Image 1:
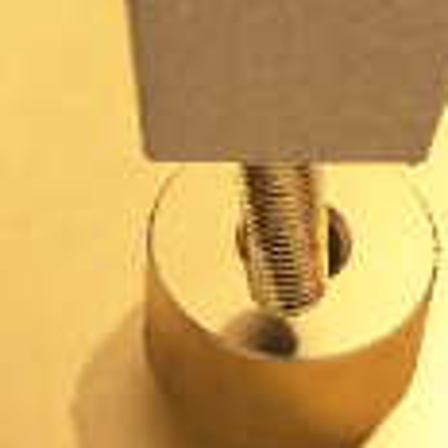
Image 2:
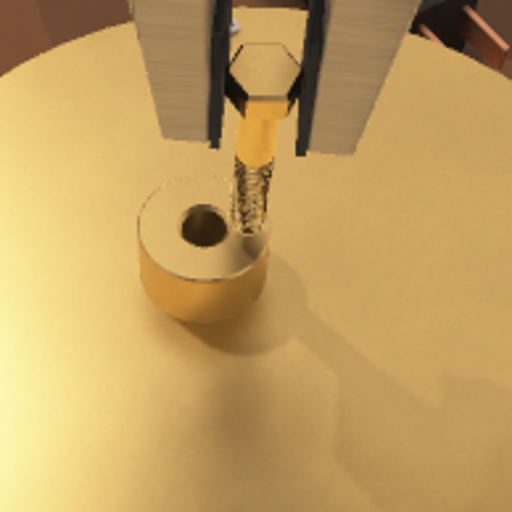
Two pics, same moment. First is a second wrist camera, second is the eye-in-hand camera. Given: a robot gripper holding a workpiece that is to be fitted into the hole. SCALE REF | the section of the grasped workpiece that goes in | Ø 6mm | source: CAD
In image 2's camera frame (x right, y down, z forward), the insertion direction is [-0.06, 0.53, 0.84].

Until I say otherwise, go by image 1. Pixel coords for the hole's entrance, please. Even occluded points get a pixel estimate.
[294, 240]
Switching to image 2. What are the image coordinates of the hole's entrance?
[204, 225]
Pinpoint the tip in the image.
[246, 220]
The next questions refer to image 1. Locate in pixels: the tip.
[287, 285]
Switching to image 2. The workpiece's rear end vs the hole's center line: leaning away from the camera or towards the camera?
towards
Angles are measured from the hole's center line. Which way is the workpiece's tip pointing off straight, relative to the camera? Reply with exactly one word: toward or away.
away
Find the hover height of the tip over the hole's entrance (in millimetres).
4
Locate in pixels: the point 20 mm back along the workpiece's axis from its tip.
[255, 149]
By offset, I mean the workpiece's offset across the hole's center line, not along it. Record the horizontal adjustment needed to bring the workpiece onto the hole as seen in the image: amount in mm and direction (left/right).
7 mm left
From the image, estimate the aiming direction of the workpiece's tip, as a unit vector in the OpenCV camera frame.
[-0.08, 0.44, 0.90]
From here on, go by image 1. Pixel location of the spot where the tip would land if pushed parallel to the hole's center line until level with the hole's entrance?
[284, 314]
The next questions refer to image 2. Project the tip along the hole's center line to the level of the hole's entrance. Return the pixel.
[245, 234]
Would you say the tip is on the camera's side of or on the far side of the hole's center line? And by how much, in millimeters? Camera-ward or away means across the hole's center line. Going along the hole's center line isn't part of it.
1 mm to the camera's side
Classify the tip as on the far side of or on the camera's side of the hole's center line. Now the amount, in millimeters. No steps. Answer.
1 mm to the camera's side
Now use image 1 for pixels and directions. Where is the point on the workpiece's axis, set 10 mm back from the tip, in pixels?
[282, 202]
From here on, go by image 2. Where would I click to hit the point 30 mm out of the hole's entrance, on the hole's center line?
[207, 96]
